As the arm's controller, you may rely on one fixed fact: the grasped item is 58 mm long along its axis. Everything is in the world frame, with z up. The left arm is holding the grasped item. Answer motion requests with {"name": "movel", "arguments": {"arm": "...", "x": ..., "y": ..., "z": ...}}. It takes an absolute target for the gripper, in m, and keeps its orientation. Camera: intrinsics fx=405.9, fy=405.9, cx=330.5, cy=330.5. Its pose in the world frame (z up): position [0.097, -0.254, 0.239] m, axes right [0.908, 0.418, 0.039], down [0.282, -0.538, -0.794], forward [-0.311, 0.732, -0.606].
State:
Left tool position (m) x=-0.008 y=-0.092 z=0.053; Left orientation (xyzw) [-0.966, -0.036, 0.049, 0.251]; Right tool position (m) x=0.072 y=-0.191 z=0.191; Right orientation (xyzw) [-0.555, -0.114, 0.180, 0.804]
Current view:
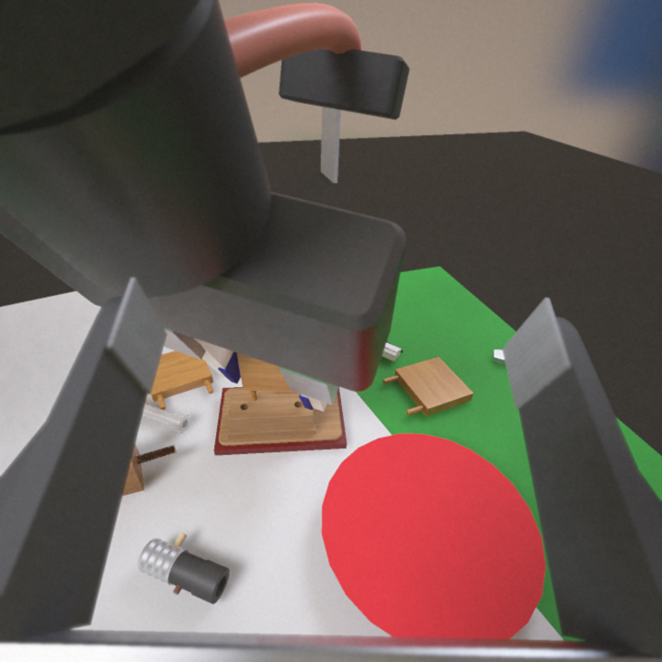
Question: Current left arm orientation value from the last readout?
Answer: [-0.966, -0.036, 0.049, 0.251]
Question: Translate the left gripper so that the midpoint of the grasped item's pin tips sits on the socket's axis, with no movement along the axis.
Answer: {"name": "movel", "arguments": {"arm": "left", "x": -0.011, "y": -0.098, "z": 0.053}}
